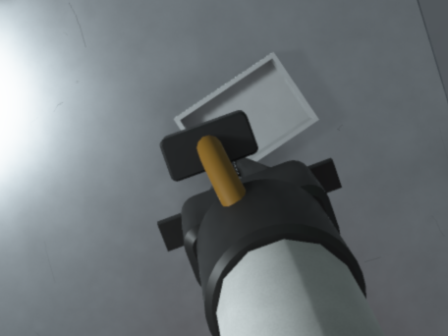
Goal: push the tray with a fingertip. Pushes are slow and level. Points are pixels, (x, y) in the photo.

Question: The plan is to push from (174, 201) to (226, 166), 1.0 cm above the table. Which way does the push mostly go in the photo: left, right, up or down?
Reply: right

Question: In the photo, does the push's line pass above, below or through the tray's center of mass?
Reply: Below it

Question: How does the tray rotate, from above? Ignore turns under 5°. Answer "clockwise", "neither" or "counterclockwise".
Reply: counterclockwise
